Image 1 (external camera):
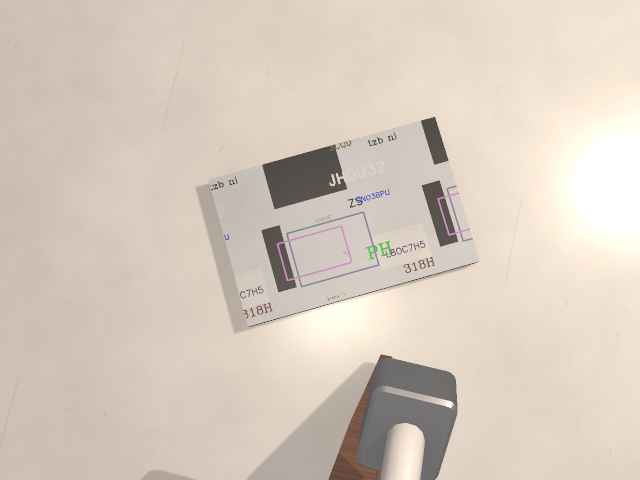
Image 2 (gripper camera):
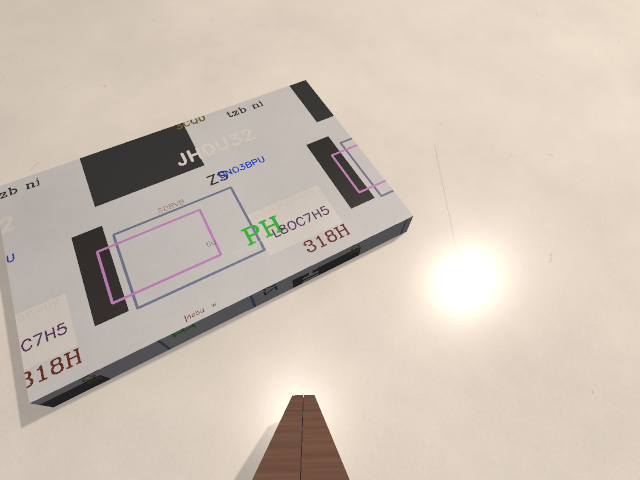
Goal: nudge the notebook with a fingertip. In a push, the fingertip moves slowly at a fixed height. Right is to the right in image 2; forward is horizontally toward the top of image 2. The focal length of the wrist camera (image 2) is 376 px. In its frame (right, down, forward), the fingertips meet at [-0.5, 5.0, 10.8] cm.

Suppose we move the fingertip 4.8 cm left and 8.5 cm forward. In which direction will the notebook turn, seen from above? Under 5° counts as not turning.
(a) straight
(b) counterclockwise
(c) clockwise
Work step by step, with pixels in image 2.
The push goes from [303, 415] to [187, 179].
In image 2, it goes mostly up.
The center of mass is at [205, 210].
The push's line passes through the center of mass.
Pushing up, through the center of mass, slides it with almost no turn.
Answer: a

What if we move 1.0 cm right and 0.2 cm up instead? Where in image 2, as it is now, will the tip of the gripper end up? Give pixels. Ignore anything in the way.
[340, 414]

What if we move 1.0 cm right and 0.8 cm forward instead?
[337, 387]
